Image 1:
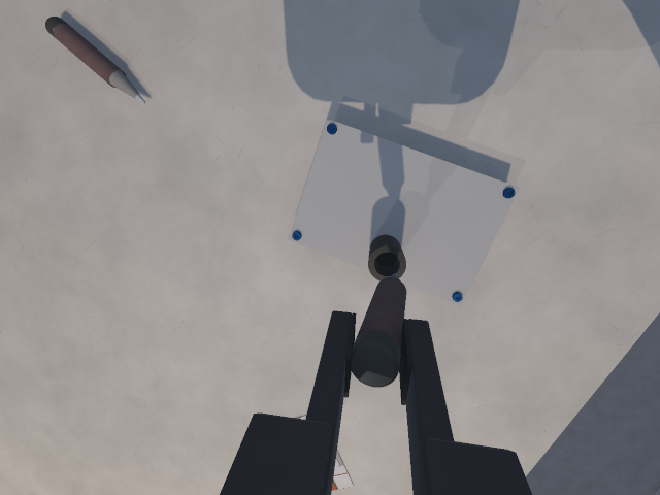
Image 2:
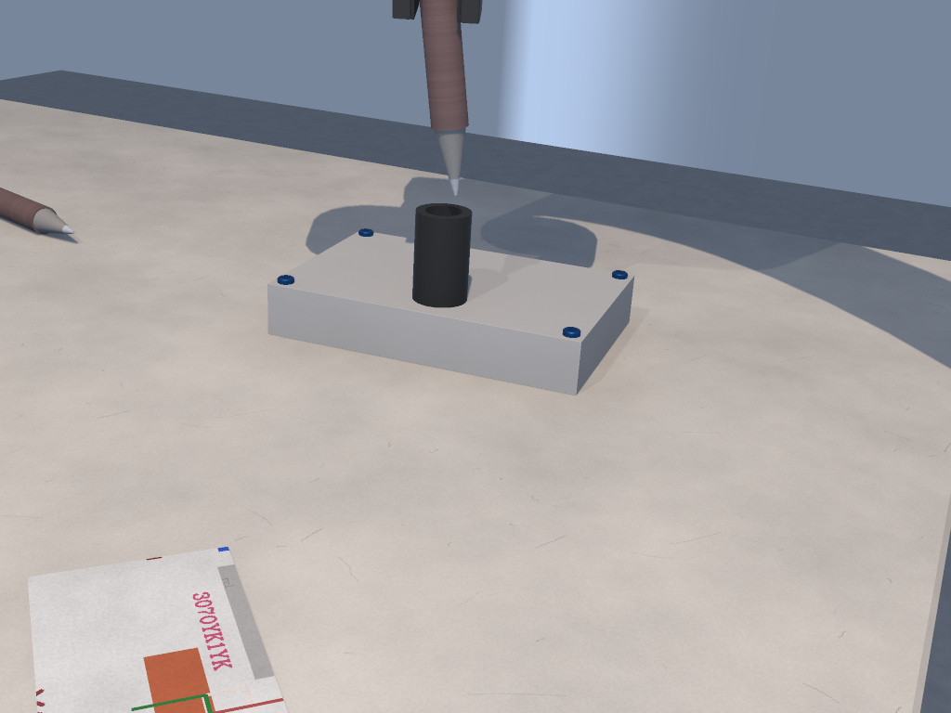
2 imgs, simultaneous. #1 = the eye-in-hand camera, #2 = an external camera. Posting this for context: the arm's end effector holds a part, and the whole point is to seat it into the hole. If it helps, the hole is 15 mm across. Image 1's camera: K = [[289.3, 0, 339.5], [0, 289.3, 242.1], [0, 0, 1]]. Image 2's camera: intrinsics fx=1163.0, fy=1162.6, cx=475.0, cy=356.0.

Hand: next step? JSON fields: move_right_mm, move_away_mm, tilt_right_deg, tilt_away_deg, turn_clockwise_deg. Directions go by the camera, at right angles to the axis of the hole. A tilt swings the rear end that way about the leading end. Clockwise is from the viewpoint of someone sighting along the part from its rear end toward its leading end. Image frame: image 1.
{"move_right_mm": -3.6, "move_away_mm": -4.5, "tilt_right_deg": 7, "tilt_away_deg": 2, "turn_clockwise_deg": 0}
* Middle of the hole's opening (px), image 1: [387, 264]
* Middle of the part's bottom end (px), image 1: [395, 274]
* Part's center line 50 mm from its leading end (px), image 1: [386, 312]
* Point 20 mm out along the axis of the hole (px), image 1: [388, 275]
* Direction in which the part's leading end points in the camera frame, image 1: [0.25, -0.19, 0.95]
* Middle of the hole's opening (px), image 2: [443, 210]
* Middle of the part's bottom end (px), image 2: [455, 194]
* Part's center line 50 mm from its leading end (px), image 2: [444, 64]
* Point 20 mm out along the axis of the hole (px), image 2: [446, 160]
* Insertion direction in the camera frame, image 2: [-0.06, 0.92, 0.39]
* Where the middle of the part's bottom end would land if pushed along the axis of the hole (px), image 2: [454, 214]
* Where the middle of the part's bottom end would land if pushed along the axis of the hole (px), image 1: [394, 270]
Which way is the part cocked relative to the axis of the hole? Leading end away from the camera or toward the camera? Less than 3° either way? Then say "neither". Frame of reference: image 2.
neither
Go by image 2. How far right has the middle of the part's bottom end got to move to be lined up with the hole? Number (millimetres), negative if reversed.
-4.3
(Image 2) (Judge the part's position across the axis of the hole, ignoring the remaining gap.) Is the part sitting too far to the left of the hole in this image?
No
